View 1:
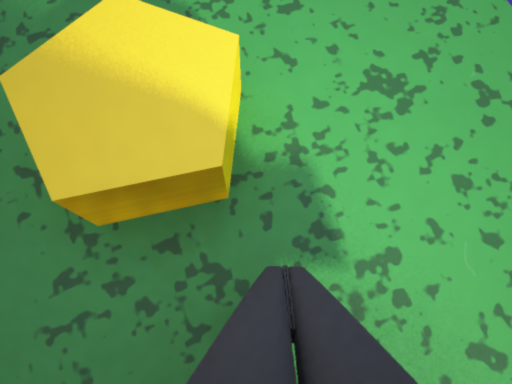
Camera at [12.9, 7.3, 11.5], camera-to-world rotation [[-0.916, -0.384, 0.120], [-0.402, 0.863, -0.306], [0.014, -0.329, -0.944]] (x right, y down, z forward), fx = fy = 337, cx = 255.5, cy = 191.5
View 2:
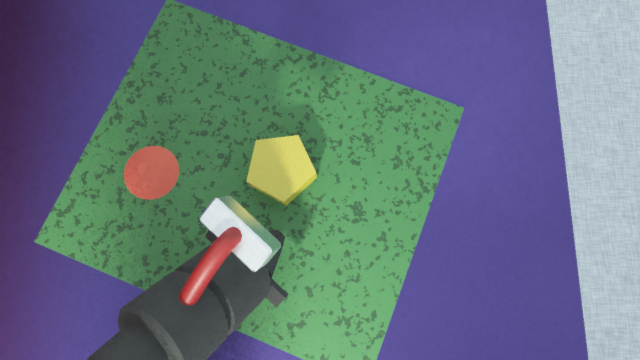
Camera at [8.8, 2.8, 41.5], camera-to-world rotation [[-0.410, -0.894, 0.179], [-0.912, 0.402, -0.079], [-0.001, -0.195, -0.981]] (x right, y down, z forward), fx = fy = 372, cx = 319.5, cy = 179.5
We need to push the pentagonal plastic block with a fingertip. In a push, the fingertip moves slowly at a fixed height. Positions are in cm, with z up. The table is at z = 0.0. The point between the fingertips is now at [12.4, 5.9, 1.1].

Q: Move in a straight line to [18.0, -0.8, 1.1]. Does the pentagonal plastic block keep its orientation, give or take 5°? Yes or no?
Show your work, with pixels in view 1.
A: The push goes from [284, 271] to [215, 49].
In view 1, it goes mostly up.
The center of mass is at [141, 113]. Projected to the push's height, it's at [143, 117].
The push's line passes right of the center of mass.
Pushing up, right of the center of mass, turns it counterclockwise.
Answer: No

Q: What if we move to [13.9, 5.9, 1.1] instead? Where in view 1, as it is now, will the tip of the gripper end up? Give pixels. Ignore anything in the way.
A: [240, 251]
